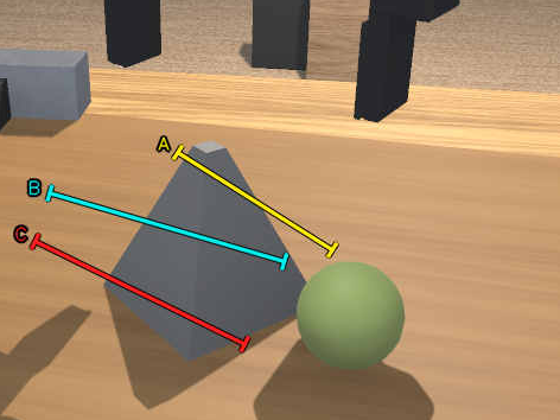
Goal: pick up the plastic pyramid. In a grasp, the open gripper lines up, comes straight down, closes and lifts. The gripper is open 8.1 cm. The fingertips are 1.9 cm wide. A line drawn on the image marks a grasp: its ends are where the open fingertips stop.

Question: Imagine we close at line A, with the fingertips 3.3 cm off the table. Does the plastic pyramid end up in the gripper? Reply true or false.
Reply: true
